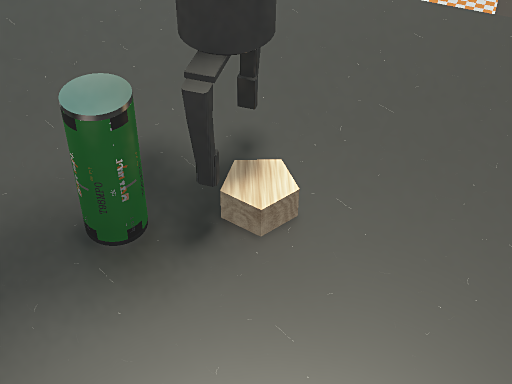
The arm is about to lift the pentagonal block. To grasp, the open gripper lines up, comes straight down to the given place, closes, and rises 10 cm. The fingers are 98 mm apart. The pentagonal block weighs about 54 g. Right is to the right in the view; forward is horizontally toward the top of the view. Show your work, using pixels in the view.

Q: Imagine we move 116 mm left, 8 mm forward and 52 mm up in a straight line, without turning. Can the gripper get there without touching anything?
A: Path of the gripper's tip: [229, 141] to [86, 83]
Height above the table: 51 mm to 103 mm
After 48 mm, a finger hits the can at [127, 101].
Answer: No.
